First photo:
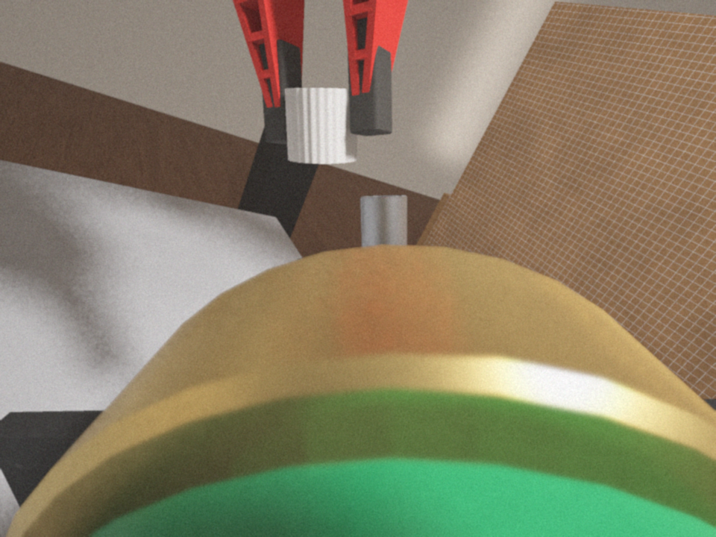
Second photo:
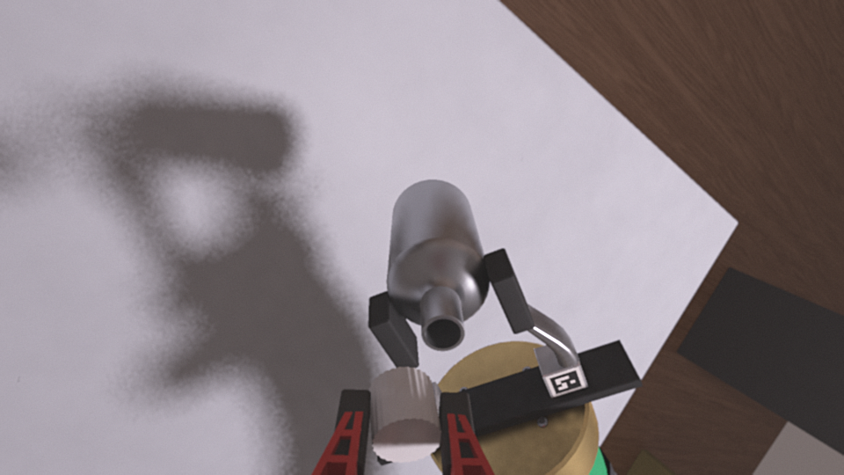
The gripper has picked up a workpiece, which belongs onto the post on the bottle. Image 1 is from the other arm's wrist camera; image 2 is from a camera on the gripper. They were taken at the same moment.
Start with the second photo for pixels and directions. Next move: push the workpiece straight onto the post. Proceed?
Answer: No. Tilt the workpiece's back end 6.3 deg left and 7.9 deg closer to the camera, pivoting on its leading end. Shift the workpiece 14.8 mm right and 13.1 mm closer to the camera. Then guide it straight on.

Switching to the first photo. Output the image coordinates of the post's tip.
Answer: [383, 196]

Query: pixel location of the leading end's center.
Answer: [322, 159]

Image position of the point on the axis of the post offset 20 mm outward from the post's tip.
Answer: [382, 132]

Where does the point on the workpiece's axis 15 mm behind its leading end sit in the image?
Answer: [321, 107]

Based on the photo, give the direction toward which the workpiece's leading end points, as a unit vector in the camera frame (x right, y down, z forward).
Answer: [-0.01, 0.93, 0.36]

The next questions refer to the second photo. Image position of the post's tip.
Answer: [443, 334]

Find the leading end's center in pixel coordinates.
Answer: [401, 389]

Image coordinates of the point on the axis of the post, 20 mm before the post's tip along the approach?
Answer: [446, 372]

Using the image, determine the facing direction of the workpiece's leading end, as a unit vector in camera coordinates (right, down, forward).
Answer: [-0.13, -0.54, 0.83]

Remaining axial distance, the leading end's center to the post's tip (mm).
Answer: 12.0 mm

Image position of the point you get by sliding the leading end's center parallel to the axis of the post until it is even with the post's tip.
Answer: [401, 365]

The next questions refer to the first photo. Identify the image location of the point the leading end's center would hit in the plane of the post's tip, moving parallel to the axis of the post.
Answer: [324, 198]
